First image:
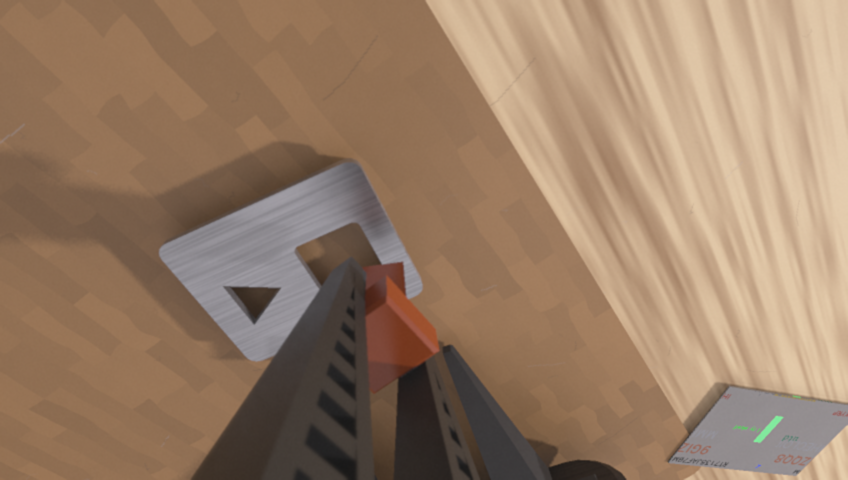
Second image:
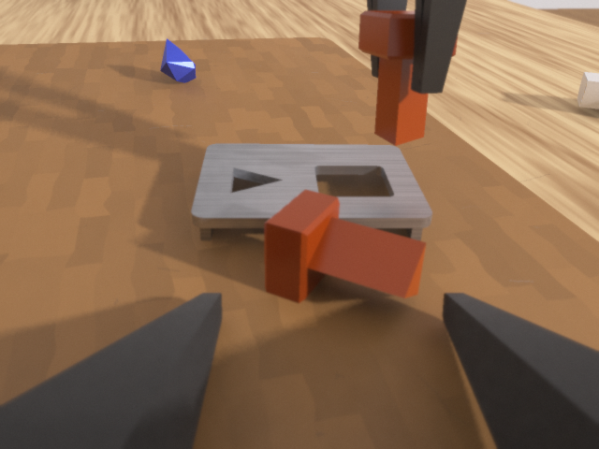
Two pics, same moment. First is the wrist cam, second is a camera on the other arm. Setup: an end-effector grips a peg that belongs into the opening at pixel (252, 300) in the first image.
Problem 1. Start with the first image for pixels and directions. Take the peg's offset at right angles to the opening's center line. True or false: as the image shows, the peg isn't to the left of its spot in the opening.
True

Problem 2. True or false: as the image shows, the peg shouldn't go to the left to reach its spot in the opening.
False

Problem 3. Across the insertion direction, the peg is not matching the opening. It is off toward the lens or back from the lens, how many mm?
Toward the lens, 22.2 mm.

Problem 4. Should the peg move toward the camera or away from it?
away

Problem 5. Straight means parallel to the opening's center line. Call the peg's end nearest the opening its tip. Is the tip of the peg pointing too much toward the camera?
No

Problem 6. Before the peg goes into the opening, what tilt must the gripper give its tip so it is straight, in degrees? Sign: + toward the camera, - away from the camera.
+6°

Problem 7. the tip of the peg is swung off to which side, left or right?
right

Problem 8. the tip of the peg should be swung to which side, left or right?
left

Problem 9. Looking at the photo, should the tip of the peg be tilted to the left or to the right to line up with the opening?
To the left.

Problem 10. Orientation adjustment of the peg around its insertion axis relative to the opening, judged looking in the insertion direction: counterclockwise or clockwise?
clockwise
